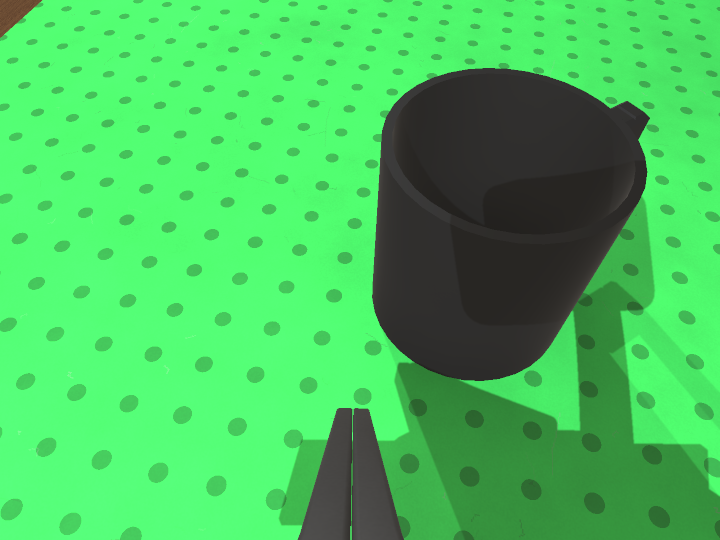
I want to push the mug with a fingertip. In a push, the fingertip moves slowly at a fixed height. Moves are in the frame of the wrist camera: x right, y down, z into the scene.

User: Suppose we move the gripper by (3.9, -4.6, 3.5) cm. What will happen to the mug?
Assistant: It slides along with almost no turn.

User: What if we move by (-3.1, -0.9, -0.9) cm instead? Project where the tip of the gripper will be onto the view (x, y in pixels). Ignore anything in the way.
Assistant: (232, 391)

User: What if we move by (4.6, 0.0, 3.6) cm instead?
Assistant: (487, 387)

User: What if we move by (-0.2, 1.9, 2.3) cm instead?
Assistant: (347, 457)

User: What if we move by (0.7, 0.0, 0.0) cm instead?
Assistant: (378, 416)
